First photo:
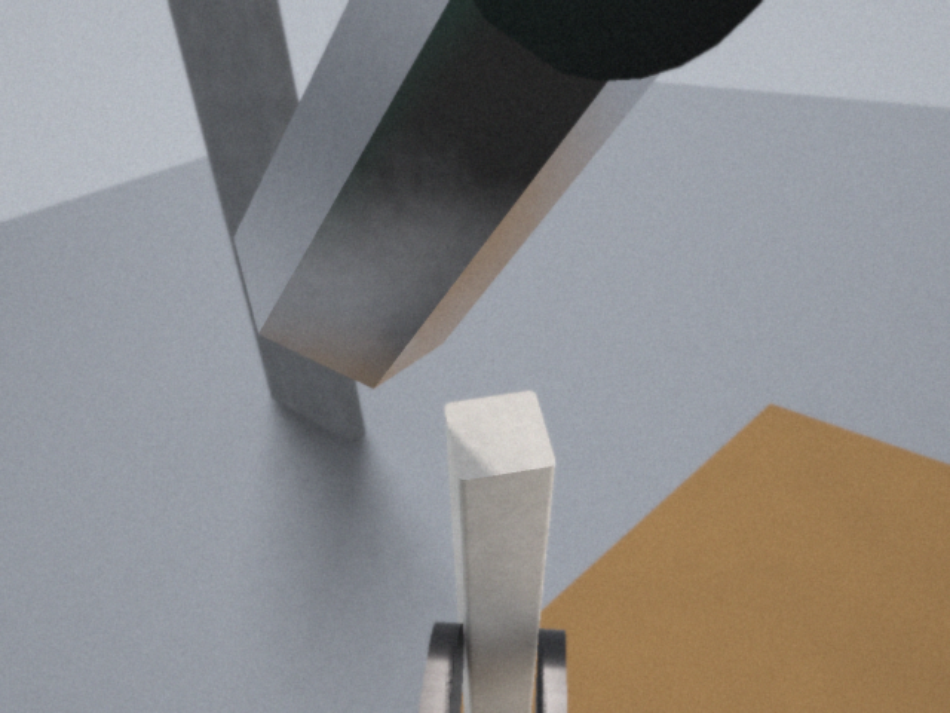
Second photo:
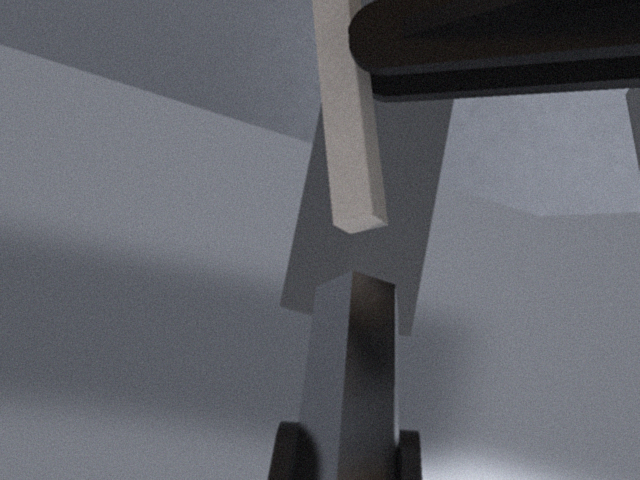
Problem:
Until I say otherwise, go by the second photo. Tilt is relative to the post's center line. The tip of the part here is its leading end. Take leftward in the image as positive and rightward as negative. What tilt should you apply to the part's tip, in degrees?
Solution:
7°
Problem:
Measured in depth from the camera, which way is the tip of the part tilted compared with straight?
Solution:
Away from the camera
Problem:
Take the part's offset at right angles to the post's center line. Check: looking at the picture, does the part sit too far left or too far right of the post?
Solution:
Too far left
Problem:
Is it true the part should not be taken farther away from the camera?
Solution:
Yes
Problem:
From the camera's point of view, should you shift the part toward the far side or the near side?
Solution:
The near side
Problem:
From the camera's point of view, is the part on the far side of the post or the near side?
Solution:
The far side
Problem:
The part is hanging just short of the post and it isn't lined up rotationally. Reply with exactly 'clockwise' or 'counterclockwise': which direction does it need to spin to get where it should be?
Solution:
counterclockwise
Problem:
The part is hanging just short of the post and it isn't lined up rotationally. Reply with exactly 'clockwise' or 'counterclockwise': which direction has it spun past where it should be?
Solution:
clockwise
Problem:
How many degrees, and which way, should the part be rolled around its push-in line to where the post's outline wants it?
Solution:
18° counterclockwise.
